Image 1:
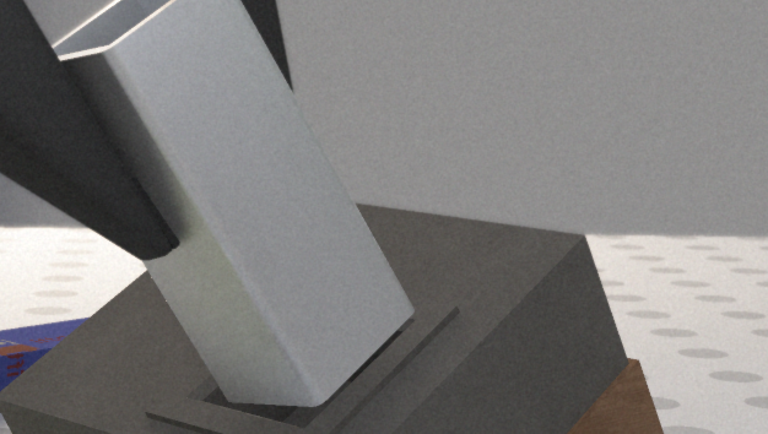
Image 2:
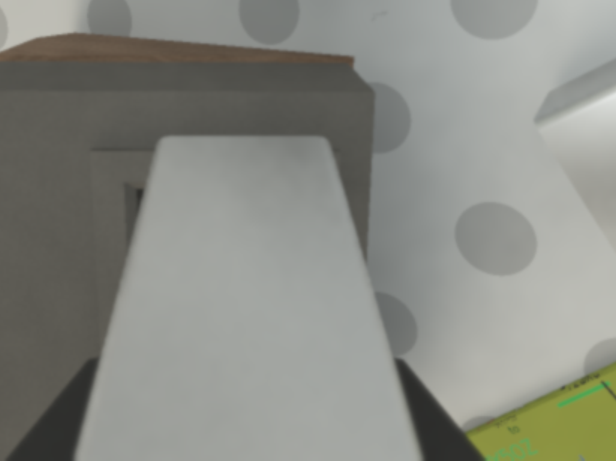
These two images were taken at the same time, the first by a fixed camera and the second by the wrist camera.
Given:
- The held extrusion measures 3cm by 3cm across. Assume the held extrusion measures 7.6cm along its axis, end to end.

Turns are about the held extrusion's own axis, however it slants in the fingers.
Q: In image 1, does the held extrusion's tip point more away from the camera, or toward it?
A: Away
